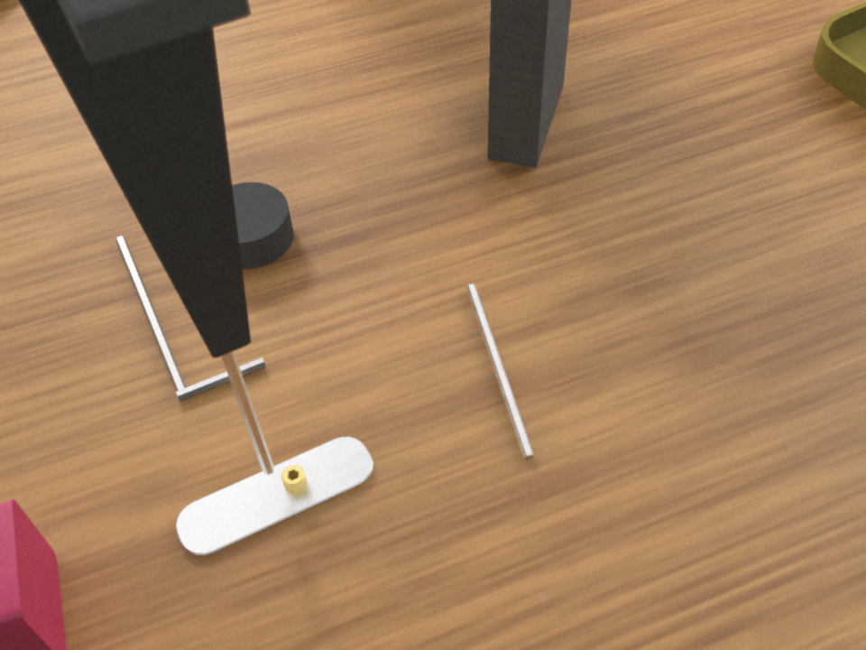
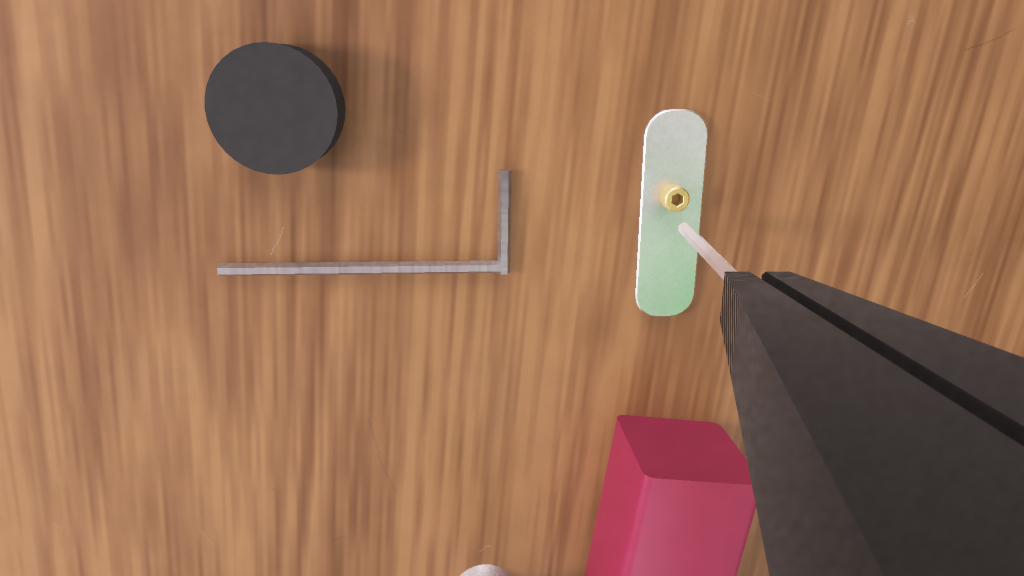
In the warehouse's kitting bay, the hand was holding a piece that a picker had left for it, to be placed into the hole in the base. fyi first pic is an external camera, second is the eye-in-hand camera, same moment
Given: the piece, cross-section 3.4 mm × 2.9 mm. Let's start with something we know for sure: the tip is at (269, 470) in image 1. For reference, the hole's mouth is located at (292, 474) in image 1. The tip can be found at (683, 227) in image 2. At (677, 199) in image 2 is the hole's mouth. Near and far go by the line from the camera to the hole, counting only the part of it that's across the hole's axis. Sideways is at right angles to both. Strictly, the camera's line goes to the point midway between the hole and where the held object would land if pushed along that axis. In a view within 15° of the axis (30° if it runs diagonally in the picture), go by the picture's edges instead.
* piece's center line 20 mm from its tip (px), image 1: (254, 428)
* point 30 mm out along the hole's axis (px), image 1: (276, 418)
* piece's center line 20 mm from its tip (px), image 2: (703, 247)
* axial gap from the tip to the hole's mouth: 7 mm
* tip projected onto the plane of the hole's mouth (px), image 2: (675, 222)
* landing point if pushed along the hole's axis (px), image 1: (273, 483)

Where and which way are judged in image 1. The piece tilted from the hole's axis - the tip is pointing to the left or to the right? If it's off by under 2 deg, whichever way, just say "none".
none

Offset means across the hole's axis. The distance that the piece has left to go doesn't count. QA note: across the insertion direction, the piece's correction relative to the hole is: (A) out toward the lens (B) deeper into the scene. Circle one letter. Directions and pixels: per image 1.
B

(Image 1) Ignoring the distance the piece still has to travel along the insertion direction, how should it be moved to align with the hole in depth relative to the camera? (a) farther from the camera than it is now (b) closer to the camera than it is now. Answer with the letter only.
a

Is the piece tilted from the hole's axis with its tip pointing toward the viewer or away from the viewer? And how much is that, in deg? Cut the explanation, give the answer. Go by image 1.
toward, 5.3 deg

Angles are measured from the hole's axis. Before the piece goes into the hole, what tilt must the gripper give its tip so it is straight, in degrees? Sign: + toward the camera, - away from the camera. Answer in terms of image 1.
-5.3°

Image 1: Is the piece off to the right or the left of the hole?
It's off to the left.

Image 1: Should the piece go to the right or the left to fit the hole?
It should go to the right.

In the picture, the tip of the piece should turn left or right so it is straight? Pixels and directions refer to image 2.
left
